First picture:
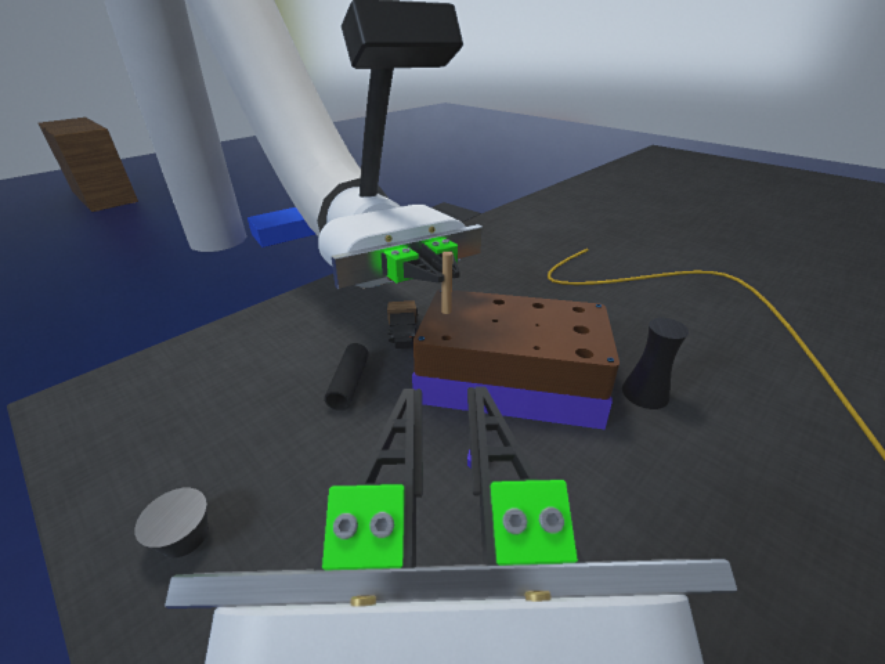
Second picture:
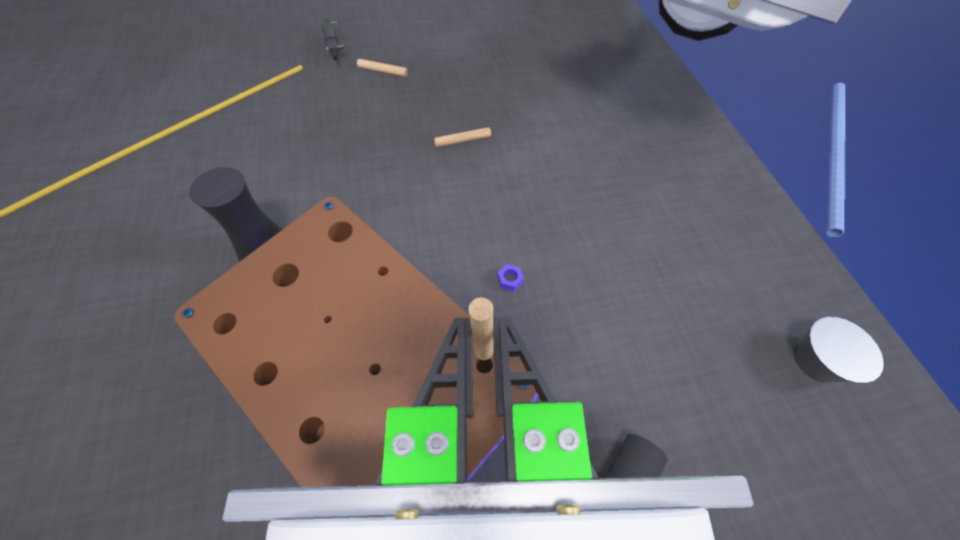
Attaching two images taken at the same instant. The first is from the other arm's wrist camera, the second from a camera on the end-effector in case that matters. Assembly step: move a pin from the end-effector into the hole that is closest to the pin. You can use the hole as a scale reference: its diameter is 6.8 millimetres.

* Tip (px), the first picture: [446, 311]
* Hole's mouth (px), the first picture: [446, 337]
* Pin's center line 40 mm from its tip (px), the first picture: [447, 253]
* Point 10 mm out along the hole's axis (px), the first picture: [446, 325]
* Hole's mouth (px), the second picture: [484, 364]
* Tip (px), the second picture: [483, 350]
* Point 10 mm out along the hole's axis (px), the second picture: [484, 358]
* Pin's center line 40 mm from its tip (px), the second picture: [481, 309]
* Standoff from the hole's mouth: 20.4 mm
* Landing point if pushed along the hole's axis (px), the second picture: [484, 364]
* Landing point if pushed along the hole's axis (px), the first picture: [446, 337]
